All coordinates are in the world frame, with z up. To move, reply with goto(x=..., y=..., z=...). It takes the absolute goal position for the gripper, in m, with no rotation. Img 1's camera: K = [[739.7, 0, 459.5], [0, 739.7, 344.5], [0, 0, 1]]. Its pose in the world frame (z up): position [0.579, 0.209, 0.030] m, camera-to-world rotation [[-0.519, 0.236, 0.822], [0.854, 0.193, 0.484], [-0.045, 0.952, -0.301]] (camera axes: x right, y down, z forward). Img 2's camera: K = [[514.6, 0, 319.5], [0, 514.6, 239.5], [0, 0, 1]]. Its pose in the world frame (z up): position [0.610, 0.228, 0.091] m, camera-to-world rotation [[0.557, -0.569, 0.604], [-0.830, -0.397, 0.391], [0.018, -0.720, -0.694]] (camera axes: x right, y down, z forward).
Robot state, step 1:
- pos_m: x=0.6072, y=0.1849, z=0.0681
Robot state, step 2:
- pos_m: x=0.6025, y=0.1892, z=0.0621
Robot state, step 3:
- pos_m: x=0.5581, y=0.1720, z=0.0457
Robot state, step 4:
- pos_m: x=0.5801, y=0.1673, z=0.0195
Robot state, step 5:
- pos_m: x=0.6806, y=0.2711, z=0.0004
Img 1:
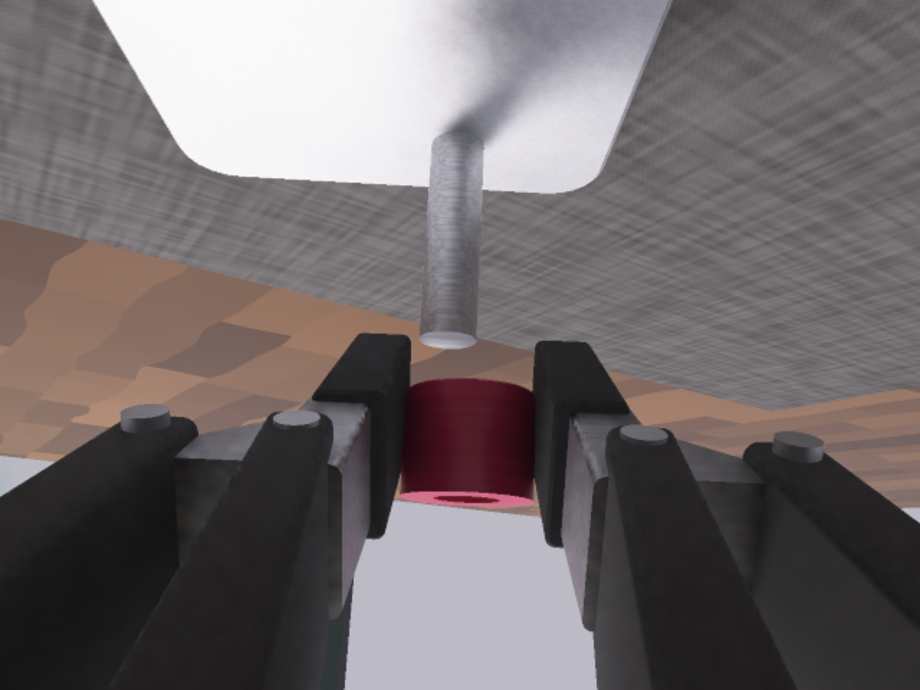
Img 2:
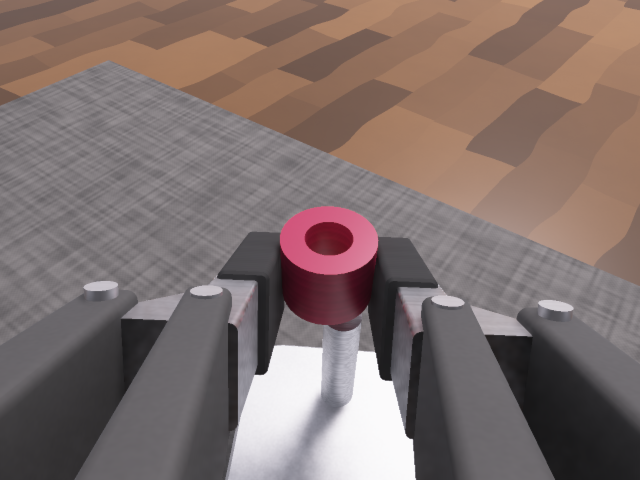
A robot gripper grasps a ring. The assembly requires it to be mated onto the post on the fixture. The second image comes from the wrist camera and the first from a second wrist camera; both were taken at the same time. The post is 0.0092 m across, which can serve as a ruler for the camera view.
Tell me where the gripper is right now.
x=0.6806, y=0.2711, z=0.0004
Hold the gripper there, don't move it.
goto(x=0.6806, y=0.2711, z=0.0004)
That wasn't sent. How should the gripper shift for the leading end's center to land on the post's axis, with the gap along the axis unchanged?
goto(x=0.6823, y=0.2674, z=0.0004)
